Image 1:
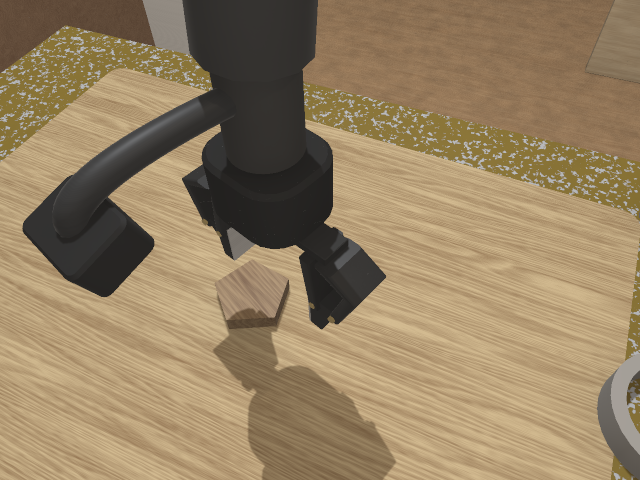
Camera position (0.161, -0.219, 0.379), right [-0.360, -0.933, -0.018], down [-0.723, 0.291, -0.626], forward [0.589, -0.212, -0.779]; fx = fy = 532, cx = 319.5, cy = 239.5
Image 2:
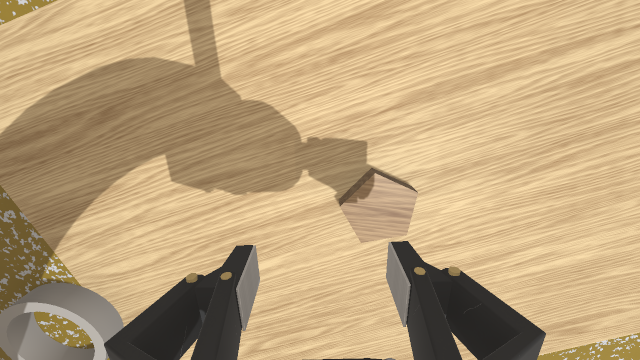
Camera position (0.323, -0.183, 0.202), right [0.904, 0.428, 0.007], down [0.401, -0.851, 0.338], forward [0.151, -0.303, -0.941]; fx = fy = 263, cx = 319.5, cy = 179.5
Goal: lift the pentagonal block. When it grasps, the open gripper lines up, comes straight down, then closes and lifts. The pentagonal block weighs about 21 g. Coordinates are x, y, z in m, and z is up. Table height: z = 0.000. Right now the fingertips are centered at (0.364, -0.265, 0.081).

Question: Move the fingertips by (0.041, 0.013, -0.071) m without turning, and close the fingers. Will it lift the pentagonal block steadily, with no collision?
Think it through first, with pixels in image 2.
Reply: Open fingertips: (329, 212) and (417, 210)
Their height above the table: 0.010 m
Way in: clear.
The fingers overlap it by 0.004 m from their tips.
Width at the pads: 0.059 m
Once gripped, the pads press on it head-on.
Weight: about 21 g
Center of mass: (378, 207), 0.002 m horizontally from the middle of where it's gripped
The pads can hold that.
Answer: Yes

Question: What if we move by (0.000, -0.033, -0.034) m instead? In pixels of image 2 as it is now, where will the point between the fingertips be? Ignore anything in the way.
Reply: (301, 267)

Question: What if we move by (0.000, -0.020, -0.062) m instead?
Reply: (310, 231)

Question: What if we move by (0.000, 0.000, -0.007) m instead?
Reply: (322, 254)

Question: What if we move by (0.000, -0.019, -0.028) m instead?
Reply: (309, 257)

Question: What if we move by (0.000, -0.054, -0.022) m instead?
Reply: (288, 300)

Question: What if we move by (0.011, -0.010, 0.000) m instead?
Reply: (331, 282)
